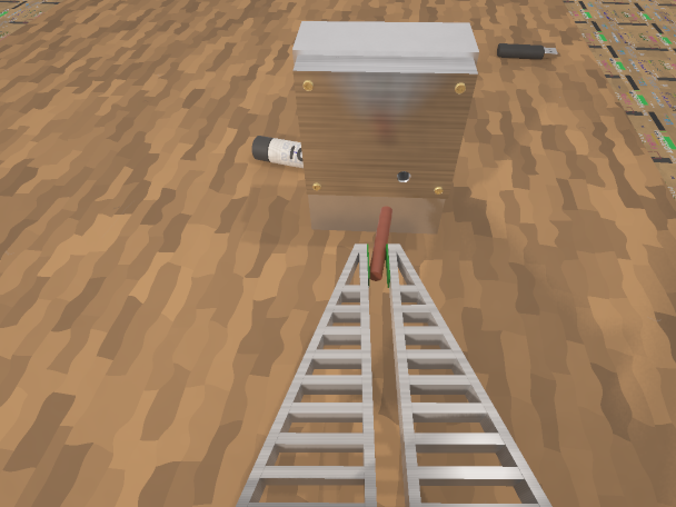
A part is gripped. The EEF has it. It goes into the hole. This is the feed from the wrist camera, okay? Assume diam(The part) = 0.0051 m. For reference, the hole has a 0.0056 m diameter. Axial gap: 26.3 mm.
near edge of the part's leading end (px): (386, 206)
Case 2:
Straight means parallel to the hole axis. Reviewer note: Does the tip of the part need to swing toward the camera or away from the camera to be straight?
The tip needs to swing 3° toward the camera.
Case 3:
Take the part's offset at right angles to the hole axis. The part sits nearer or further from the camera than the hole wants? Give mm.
Nearer, 3.7 mm.
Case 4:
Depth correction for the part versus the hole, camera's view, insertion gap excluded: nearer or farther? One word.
farther
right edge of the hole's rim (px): (409, 176)
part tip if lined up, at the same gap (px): (405, 216)
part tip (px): (386, 210)
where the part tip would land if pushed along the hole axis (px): (386, 171)
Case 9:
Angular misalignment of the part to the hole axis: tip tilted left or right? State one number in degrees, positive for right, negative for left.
+7
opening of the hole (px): (403, 176)
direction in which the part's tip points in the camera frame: [0.18, -0.72, 0.66]
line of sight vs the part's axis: 41°
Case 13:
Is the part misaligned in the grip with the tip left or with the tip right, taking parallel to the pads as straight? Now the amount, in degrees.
right, 10°
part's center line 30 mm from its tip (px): (377, 263)
